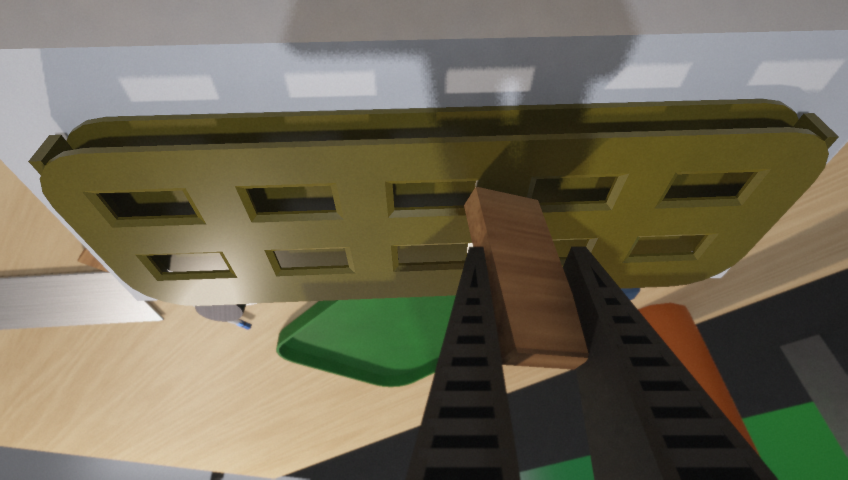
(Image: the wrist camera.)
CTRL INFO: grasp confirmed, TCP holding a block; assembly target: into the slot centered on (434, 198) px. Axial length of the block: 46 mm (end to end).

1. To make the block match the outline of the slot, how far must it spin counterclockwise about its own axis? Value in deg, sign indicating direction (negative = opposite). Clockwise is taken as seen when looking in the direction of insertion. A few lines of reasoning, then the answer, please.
Across its tip, its midline runs from (471, 194) to (528, 206)
Matched to the slot, that would run from (468, 203) to (532, 198)
So it's rolled about 21° clockwise
Answer: 21
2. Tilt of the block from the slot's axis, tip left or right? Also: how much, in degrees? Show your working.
Tip at (500, 200)
30 mm back along its center line: (528, 295)
If it were straight, that would be at (521, 295)
The difference has a component of 6.7 px right
At about 4.47 px/mm, that's 6.7 / 4.47 = 1.5 mm
Its tail end leans asin(1.5 / 30) = 3° that way, so its tip points left
Answer: Left, 3 degrees
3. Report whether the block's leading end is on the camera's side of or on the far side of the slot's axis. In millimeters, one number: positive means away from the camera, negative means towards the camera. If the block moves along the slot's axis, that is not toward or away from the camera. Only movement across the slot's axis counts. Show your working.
Tip at (500, 200), slot at (434, 198)
Gap along the axis ≈ 0.6 mm
Pushed straight in, it lands at (500, 199)
Its miss has a component of 11.0 px away from the camera
Scale that way ≈ 2.58 px/mm
Offset = 11.0 / 2.58 = 4.3 mm
Answer: 4.3
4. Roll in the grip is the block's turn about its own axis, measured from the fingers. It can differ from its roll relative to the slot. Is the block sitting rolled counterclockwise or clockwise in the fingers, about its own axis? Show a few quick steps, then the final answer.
Across its tip, its midline runs from (471, 194) to (528, 206)
Square in the fingers, that would run from (468, 203) to (532, 198)
So it's rolled about 21° clockwise
Answer: Clockwise
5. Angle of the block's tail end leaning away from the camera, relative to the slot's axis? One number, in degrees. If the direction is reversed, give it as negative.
1
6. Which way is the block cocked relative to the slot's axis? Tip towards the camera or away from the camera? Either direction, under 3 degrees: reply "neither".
neither
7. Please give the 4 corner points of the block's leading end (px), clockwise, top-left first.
(476, 187), (533, 199), (522, 213), (467, 202)
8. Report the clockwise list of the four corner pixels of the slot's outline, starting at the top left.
(392, 186), (476, 183), (473, 210), (394, 213)
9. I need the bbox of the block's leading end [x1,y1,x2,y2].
[467, 187, 533, 213]
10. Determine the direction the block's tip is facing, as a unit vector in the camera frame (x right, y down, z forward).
[-0.10, -0.77, 0.63]
